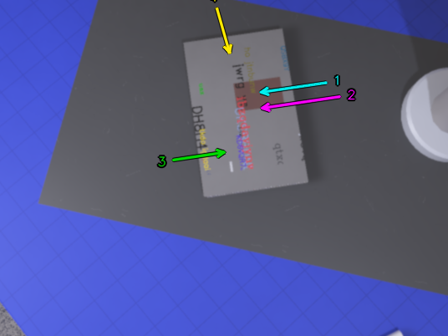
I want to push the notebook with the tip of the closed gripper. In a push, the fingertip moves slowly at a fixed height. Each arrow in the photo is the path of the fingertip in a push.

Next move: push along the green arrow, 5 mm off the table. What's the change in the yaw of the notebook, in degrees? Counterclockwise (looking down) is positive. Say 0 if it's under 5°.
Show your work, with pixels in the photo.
The push goes from [173, 159] to [223, 152].
In the photo, it goes mostly right.
The center of mass is at [244, 111].
The push's line passes below the center of mass.
Pushing right, below the center of mass, turns it counterclockwise.
Answer: 12
